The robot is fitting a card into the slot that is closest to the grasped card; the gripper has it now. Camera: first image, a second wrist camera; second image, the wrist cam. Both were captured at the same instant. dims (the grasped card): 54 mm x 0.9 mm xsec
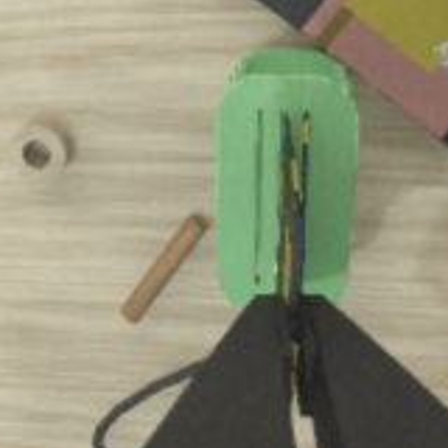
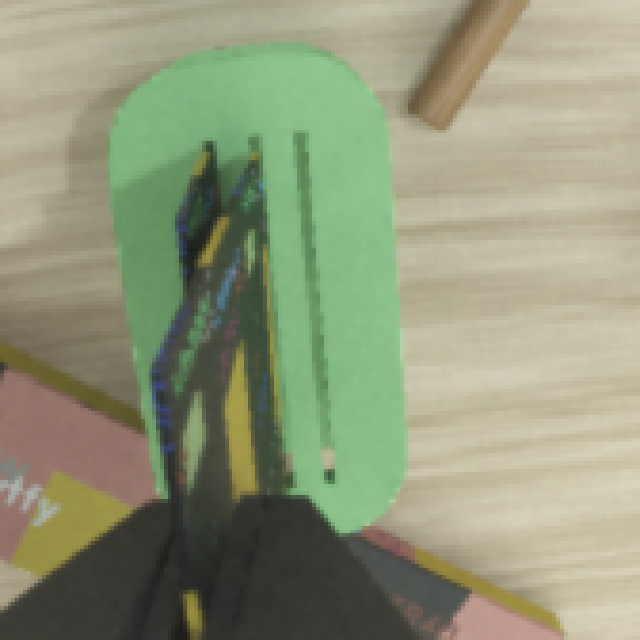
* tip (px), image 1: [282, 199]
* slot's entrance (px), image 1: [280, 201]
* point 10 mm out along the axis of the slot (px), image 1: [279, 215]
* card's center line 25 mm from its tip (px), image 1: [284, 236]
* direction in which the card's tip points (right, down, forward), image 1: [0.04, -0.51, 0.86]
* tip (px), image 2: [270, 336]
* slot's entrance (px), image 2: [272, 321]
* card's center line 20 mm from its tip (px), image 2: [262, 387]
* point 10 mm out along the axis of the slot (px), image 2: [272, 343]
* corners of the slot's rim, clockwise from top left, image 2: [248, 140], [260, 139], [295, 484], [284, 485]
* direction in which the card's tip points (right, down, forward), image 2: [-0.08, -0.48, 0.87]
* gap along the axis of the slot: 2.3 mm
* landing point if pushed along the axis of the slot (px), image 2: [270, 331]
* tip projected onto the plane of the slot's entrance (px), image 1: [282, 196]
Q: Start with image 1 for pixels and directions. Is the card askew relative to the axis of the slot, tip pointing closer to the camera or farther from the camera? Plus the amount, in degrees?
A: 0 degrees
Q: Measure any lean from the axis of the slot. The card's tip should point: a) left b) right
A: b
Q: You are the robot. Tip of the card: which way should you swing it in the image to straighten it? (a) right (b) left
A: a
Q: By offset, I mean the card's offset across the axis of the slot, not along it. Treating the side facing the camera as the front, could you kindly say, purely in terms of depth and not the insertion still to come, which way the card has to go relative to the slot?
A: Toward the back
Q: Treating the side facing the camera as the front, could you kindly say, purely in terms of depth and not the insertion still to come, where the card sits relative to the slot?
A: In front of it
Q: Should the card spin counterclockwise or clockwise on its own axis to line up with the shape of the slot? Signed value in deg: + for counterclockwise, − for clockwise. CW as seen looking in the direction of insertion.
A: 1
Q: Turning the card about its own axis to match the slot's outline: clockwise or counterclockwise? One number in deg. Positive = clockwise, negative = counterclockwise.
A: -1
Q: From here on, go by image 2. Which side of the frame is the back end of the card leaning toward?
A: Left
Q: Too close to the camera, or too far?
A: Too far.
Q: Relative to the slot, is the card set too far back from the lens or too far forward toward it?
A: Too far back from the lens, 1.6 mm.
